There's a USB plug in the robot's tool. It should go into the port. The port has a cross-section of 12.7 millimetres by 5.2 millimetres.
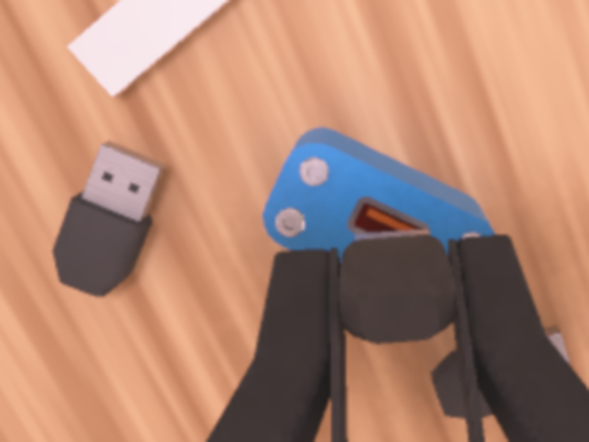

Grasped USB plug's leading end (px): x=392, y=244
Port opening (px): x=388, y=227
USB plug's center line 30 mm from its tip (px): x=399, y=317
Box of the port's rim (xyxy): [352, 201, 424, 253]
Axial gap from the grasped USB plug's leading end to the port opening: 18.7 mm
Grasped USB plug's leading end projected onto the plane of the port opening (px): x=389, y=213
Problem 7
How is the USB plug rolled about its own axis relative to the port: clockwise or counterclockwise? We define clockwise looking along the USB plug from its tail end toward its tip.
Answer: Counterclockwise
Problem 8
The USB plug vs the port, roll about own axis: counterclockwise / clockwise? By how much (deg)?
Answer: Counterclockwise, 30°
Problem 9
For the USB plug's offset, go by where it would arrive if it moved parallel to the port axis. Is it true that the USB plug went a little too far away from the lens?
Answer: No
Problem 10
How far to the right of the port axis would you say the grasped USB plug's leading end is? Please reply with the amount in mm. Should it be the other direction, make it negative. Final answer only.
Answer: 0.3
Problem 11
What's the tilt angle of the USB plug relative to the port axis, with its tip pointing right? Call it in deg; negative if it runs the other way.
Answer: 0
